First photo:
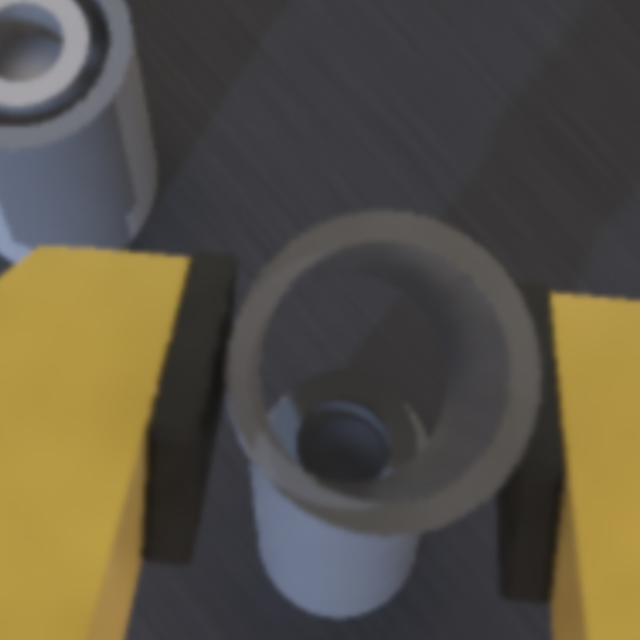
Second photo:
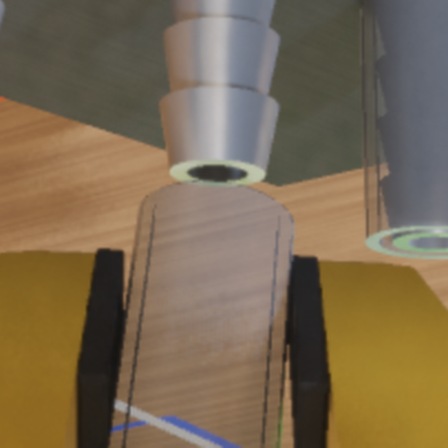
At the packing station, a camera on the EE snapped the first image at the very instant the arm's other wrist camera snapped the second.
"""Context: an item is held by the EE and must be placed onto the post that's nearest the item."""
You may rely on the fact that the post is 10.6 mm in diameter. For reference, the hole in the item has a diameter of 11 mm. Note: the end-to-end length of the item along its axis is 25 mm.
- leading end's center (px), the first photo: [347, 376]
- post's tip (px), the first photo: [343, 444]
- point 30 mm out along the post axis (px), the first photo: [352, 286]
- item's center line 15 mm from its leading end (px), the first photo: [367, 373]
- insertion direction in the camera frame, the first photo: [0.02, 0.50, 0.86]
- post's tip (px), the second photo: [217, 173]
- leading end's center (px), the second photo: [216, 217]
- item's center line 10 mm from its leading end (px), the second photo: [205, 328]
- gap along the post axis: 3.1 mm
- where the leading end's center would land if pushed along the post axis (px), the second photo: [217, 182]
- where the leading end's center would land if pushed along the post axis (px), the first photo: [347, 390]
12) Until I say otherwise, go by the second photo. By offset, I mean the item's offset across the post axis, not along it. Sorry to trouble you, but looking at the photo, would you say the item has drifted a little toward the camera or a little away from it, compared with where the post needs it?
away
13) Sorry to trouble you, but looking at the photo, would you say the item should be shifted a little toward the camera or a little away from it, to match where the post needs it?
toward
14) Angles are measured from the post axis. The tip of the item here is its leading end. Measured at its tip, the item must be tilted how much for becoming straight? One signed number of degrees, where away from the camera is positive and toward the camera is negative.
-13°
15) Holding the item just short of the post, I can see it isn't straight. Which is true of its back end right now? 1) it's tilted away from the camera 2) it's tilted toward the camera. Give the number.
2
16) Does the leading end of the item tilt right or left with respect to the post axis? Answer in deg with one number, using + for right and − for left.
4
